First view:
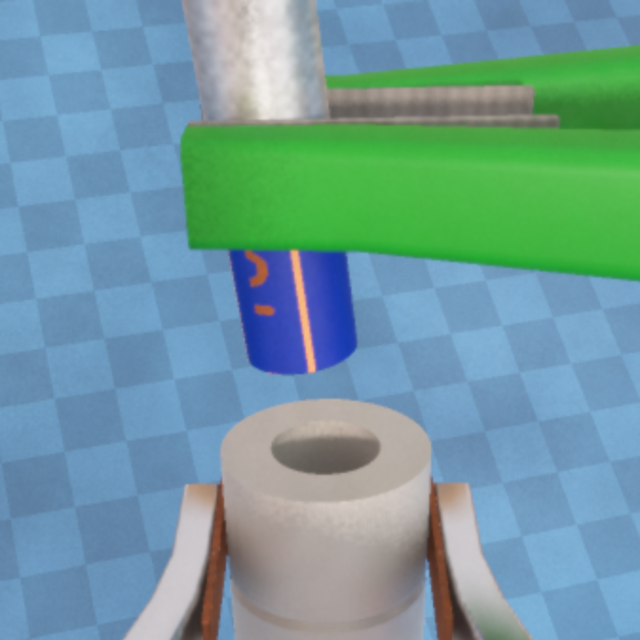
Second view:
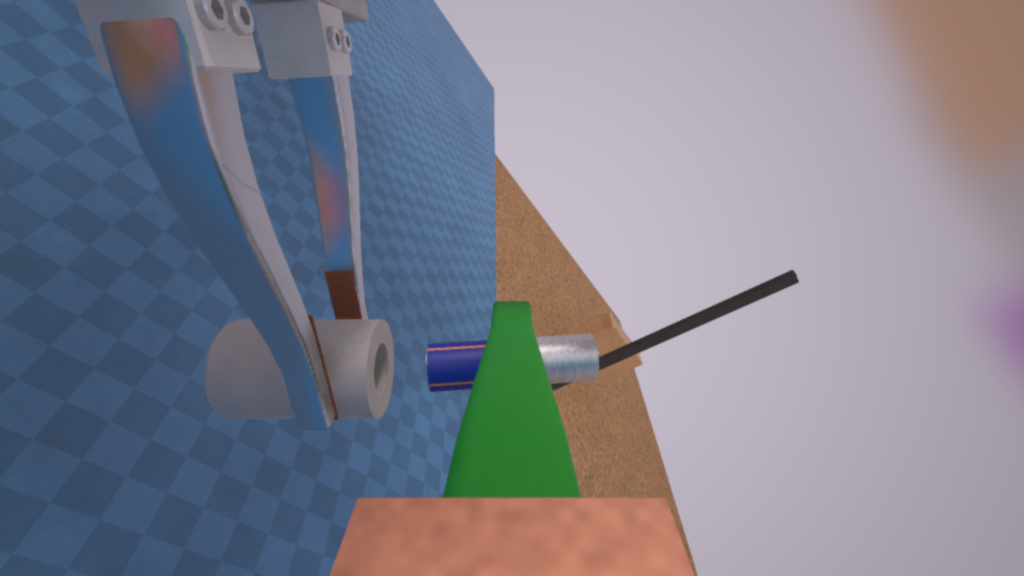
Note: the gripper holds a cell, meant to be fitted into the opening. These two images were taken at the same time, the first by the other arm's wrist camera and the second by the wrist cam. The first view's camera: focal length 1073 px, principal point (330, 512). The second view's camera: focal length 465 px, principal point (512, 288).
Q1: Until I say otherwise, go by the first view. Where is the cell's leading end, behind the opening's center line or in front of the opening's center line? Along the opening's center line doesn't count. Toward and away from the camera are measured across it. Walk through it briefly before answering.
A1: The first view: leading end at (302, 351), opening at (325, 446)
The second view: leading end at (428, 367), opening at (381, 368)
Let g be the gap along the axis, d the offset away from the first view's camera, and s the offset to the right in the first view
s ≈ -2.7 mm
In the first view it looks 12.2 mm out along the axis: 0.87 g + 0.49 d + 0.01 s = 12.2
In the second view it looks -0.2 mm across the axis (down is positive): 0.82 d + 0.57 s = -0.2
Solving: g = 13.1 mm, d = 1.6 mm
Answer: Behind

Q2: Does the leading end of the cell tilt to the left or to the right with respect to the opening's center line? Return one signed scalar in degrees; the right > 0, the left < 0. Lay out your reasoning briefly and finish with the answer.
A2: Leading end at (302, 351)
30 mm back along its center line: (266, 111)
If it were straight, that would be at (295, 108)
The difference has a component of 29.9 px to the left
At about 8.79 px/mm, that's 29.9 / 8.79 = 3.4 mm
Its tail end leans asin(3.4 / 30) = 7° that way, so its leading end points to the right
Answer: 7

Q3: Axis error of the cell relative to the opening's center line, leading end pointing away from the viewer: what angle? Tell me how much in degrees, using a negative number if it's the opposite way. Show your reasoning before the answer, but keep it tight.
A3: If it were straight, the cell would be seen about 66° from end-on
It's seen about 66° from end-on
Its tail end leans 66 - 66 = 0°
Answer: 0

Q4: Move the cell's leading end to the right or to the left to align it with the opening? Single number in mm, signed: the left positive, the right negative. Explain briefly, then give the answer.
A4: Leading end at (302, 351), opening at (325, 446)
Gap along the axis ≈ 13.1 mm
Pushed straight in, it lands at (305, 441)
Its miss has a component of 20.1 px to the left
Scale that way ≈ 7.41 px/mm
Offset = 20.1 / 7.41 = 2.7 mm
Answer: -2.7
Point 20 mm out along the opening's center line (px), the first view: (323, 305)
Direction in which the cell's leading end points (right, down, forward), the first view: [0.13, 0.83, 0.54]
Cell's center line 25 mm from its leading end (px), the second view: (512, 362)
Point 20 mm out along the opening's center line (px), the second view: (450, 368)
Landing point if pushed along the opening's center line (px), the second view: (384, 367)
